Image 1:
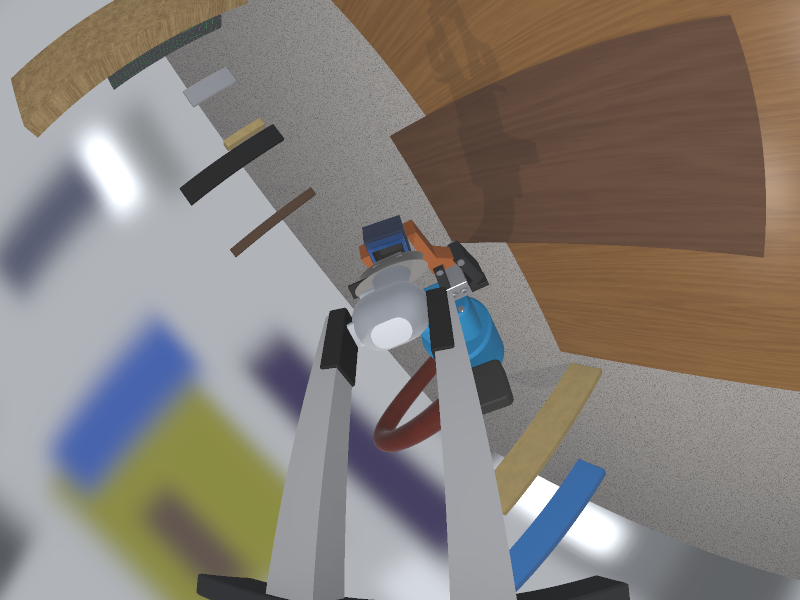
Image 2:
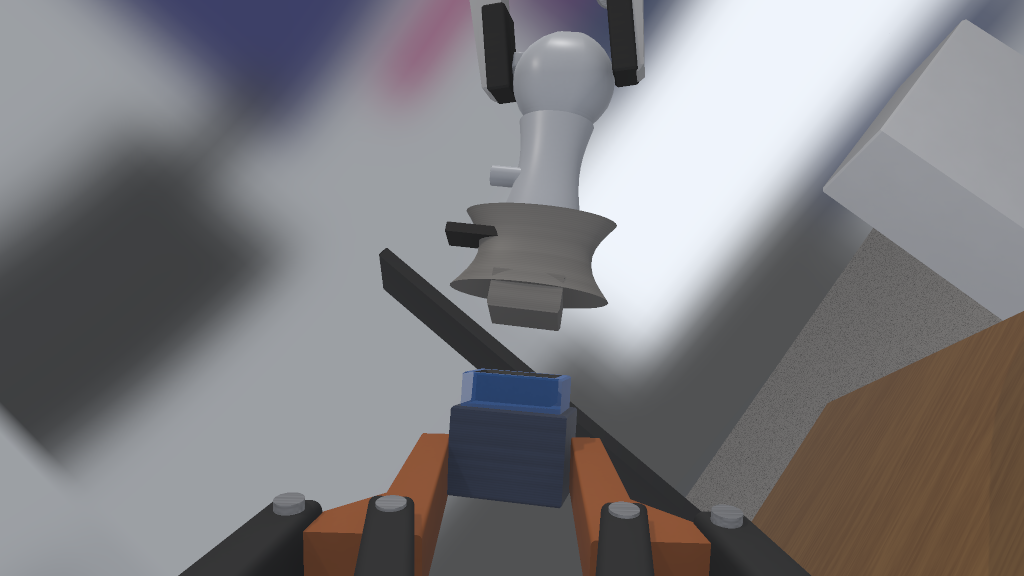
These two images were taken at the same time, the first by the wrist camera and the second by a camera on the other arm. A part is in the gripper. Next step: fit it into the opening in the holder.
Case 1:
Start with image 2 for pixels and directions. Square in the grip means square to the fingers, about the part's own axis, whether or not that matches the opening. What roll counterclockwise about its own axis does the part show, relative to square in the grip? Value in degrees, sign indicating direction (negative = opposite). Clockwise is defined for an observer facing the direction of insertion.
9
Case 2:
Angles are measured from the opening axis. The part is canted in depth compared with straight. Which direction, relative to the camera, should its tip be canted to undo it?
Away from the camera
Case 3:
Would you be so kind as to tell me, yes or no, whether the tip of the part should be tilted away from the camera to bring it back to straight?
Yes
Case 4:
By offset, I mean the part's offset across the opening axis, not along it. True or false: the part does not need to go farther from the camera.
True
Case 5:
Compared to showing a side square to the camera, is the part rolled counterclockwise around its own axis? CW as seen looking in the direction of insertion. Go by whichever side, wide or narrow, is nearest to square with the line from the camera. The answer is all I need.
no
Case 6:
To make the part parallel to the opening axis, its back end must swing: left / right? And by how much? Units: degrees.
5° left
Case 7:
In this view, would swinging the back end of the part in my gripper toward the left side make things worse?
No
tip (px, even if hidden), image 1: (391, 265)
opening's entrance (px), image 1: (389, 255)
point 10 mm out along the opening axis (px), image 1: (392, 266)
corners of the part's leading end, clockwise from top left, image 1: (374, 263), (400, 251), (407, 267), (381, 278)
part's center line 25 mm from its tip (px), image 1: (391, 279)
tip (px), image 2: (523, 318)
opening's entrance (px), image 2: (518, 373)
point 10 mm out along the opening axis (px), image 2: (522, 324)
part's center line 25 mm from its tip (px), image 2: (540, 217)
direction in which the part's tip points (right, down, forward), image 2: [-0.16, 0.88, -0.44]
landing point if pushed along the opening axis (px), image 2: (520, 373)
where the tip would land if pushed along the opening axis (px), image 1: (388, 252)
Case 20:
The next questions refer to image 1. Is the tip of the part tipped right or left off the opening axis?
right
